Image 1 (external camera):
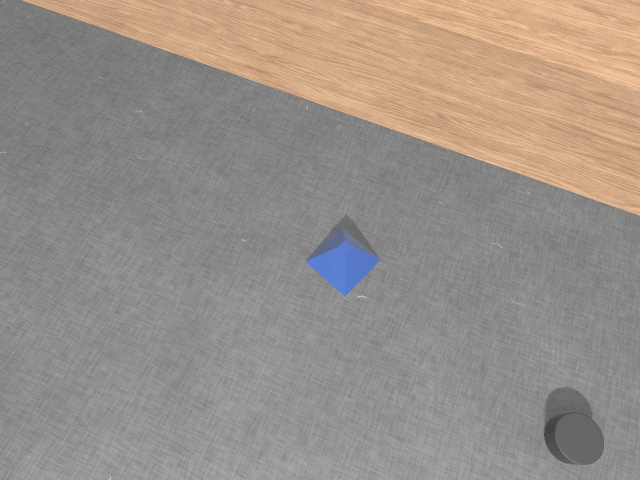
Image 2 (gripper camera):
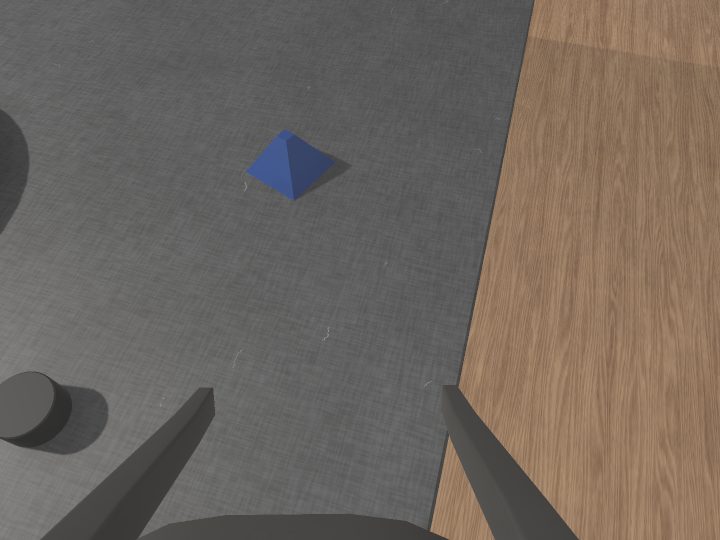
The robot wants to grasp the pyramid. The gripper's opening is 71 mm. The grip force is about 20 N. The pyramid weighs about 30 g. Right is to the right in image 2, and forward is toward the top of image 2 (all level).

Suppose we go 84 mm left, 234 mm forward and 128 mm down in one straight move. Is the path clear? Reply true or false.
false
